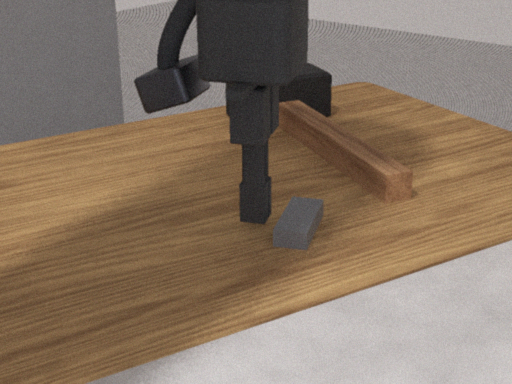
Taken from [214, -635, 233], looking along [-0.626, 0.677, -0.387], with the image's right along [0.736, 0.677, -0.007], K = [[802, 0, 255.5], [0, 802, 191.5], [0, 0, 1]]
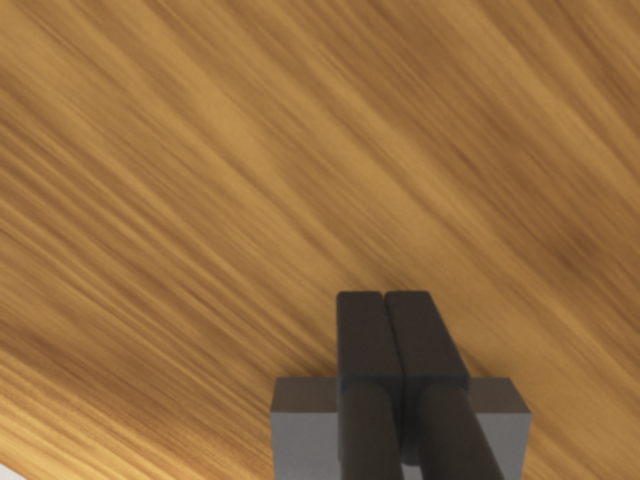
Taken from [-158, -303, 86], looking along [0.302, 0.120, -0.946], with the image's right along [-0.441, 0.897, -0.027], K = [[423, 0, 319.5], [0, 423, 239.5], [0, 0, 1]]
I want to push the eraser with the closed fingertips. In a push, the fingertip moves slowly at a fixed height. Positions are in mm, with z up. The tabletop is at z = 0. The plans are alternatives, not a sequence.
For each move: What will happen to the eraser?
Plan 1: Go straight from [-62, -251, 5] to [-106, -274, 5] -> It slides, and turns clockwise by about 55° (seen from above).
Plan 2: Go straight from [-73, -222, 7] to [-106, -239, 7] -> It slides, and turns counterclockwise by about 35° (seen from above).
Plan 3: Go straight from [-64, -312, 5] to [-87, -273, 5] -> It slides along with almost no turn.
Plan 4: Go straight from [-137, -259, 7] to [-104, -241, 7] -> It slides, and turns clockwise by about 35° (seen from above).
